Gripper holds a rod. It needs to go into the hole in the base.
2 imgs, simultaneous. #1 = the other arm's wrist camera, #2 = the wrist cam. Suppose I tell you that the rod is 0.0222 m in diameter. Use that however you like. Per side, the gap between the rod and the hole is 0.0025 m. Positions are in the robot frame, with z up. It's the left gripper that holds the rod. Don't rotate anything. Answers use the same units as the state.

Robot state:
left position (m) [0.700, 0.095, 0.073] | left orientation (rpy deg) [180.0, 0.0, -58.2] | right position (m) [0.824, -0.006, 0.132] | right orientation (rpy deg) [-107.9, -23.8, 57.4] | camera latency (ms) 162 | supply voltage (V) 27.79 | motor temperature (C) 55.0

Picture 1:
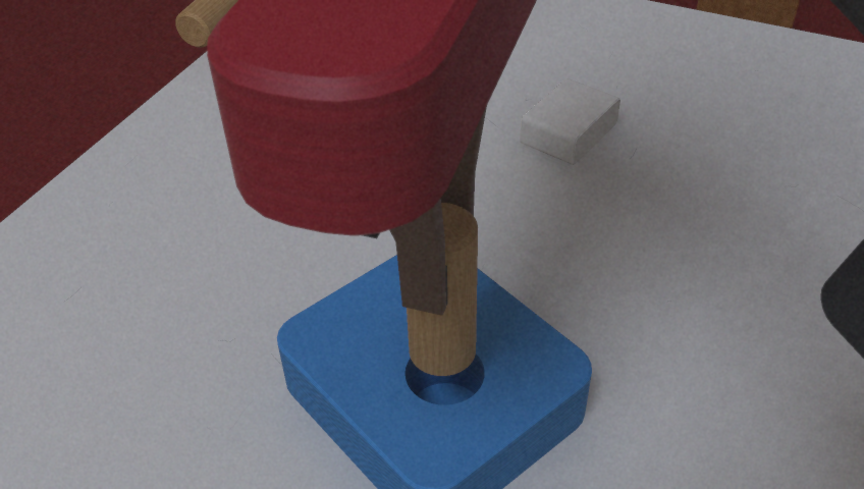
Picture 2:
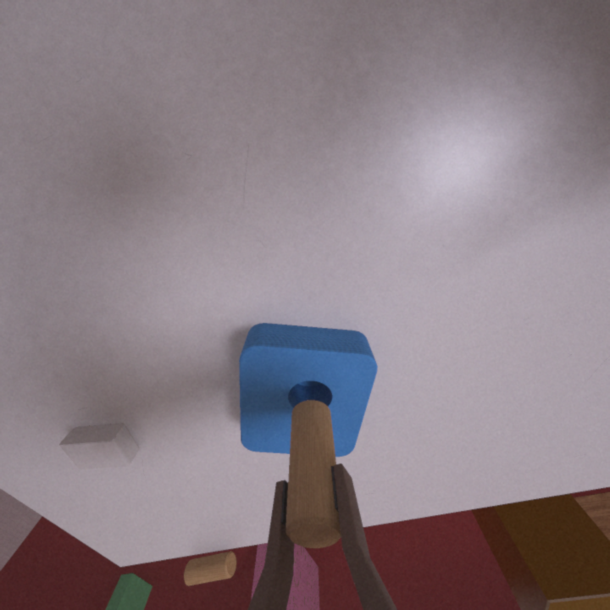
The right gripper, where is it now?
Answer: [0.824, -0.006, 0.132]

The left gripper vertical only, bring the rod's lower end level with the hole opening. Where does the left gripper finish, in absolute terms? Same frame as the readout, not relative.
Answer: [0.700, 0.095, 0.063]

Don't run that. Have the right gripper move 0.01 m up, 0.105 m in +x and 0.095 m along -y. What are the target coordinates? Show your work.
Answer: Now at [0.824, -0.006, 0.132]
Move by [0.105, -0.095, 0.010]
x: 0.824 + 0.105 = 0.929
y: -0.006 - 0.095 = -0.101
z: 0.132 + 0.010 = 0.142
=> [0.929, -0.101, 0.142]
